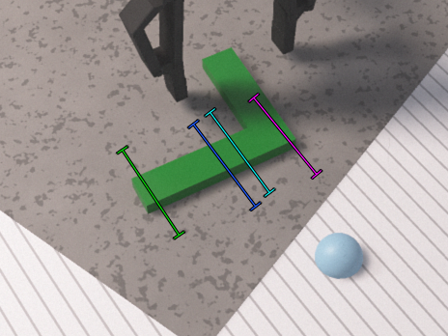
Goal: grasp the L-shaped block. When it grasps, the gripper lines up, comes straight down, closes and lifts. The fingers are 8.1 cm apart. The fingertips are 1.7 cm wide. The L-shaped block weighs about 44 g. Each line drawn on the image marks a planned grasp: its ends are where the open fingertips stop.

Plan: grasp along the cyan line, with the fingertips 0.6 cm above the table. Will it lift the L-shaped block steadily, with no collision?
Yes
